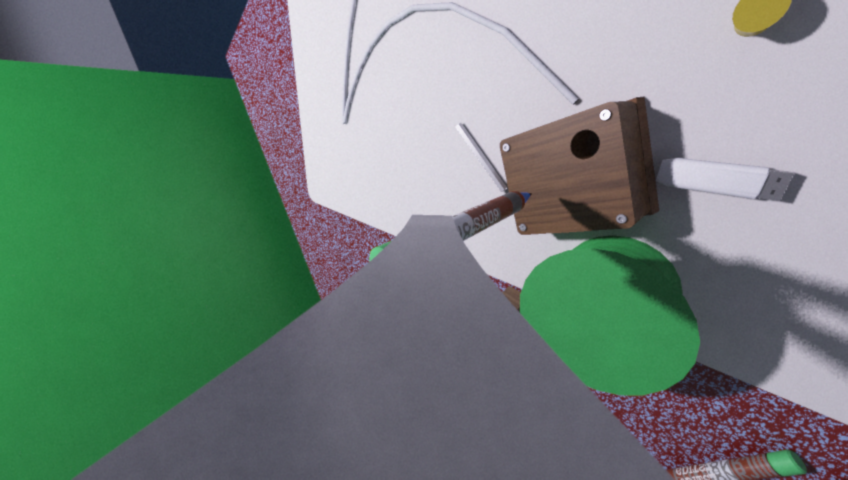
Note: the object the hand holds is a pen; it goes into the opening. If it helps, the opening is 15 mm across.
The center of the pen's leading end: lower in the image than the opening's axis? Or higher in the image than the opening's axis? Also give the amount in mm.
16 mm lower

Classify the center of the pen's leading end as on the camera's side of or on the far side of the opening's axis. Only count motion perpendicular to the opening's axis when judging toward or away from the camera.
Far side

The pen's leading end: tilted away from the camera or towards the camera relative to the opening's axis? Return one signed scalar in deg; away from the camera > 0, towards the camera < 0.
7

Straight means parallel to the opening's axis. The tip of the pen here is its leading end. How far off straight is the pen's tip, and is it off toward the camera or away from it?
7°, away from the camera

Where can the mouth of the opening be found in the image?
(584, 144)

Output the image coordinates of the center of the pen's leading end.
(530, 193)

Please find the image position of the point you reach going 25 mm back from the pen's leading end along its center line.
(511, 203)

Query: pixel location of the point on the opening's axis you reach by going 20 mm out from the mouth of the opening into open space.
(567, 148)

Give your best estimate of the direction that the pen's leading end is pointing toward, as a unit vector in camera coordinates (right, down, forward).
[0.63, -0.30, 0.71]

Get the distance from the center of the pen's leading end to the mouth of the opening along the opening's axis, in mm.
18

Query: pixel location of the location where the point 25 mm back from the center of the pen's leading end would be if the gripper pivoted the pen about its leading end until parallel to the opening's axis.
(505, 203)

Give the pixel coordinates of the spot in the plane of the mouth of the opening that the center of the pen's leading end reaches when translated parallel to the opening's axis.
(546, 187)
